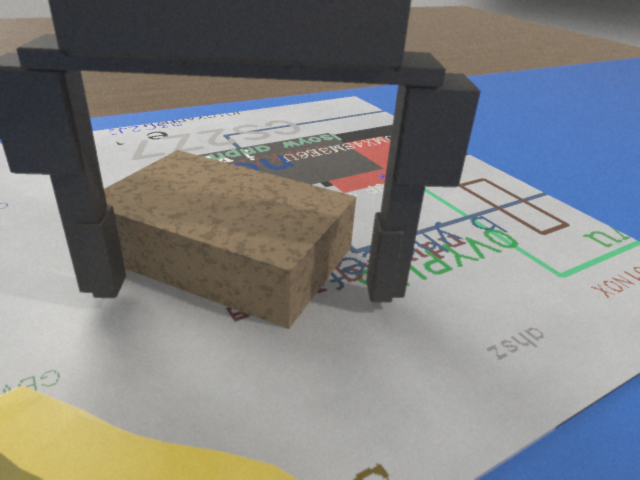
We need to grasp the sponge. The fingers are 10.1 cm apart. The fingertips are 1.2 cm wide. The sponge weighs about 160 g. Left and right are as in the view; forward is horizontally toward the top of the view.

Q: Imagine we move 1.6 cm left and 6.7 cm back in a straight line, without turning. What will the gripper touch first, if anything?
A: The banana
